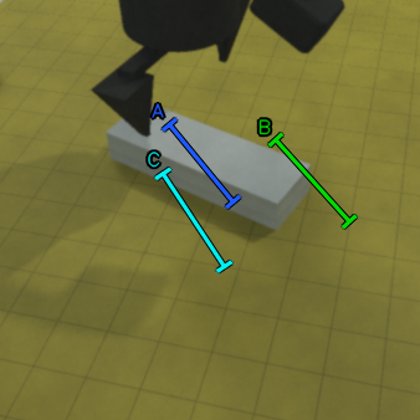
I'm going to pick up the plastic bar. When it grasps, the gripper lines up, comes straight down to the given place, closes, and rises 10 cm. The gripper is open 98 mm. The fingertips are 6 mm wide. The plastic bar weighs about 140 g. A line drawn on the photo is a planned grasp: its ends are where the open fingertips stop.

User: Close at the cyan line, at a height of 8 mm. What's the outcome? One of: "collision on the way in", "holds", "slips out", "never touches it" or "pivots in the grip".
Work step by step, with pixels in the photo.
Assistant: Open fingertips: (163, 173) and (224, 266)
Way in: a finger hits the plastic bar at (159, 154).
Answer: collision on the way in
